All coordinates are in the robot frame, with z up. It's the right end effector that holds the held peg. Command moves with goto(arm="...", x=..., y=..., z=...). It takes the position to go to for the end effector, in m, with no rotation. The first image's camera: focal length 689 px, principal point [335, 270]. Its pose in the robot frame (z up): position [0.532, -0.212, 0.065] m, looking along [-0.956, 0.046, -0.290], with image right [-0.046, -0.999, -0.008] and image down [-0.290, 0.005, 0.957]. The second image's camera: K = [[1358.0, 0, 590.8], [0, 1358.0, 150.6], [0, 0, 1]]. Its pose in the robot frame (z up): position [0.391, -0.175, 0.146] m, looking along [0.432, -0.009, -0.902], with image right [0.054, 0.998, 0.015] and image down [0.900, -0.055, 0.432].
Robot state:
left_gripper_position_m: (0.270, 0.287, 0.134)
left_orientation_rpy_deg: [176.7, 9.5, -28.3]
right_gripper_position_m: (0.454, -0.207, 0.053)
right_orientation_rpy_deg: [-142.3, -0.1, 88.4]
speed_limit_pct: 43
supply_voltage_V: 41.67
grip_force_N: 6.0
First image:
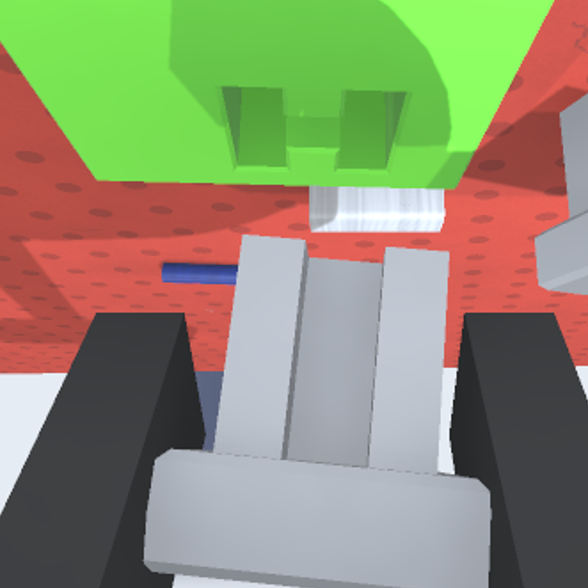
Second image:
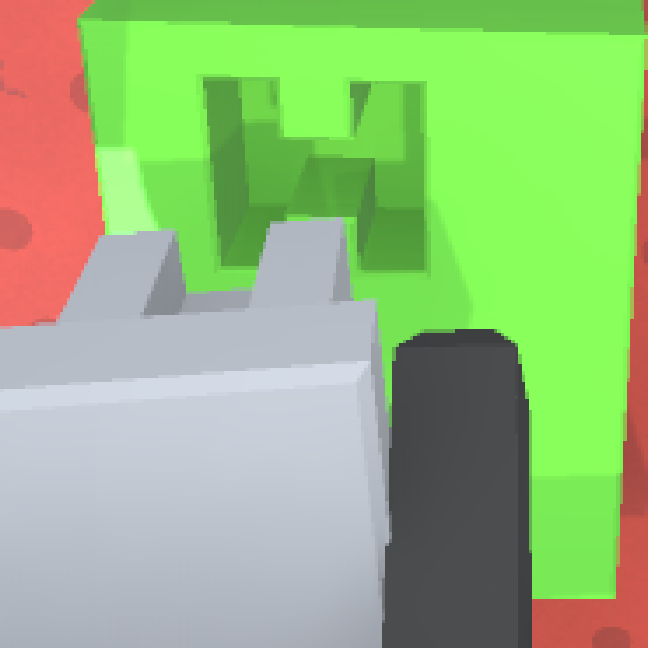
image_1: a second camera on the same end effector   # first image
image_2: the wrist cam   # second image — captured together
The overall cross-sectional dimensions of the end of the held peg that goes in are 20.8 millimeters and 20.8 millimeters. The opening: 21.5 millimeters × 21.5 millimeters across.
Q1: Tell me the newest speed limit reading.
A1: 43%

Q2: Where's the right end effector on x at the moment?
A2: 0.454 m
